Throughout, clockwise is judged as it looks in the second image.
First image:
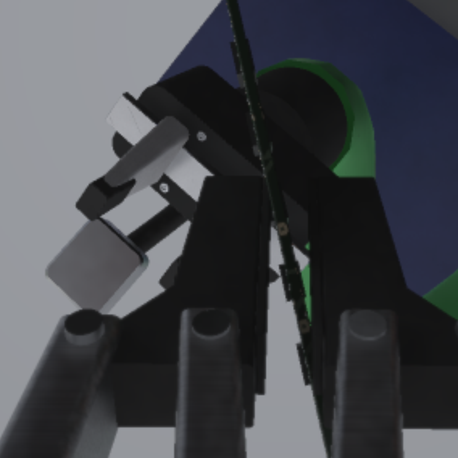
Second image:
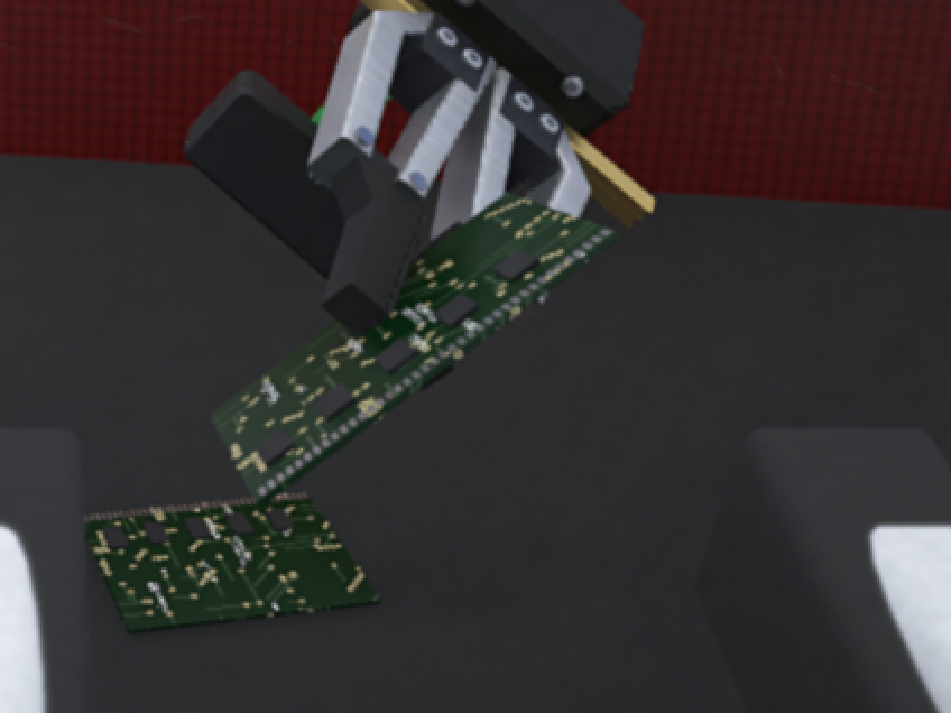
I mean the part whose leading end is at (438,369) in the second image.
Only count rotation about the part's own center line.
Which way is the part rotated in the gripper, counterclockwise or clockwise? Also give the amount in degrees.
13.1° clockwise
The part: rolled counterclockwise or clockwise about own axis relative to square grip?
Clockwise
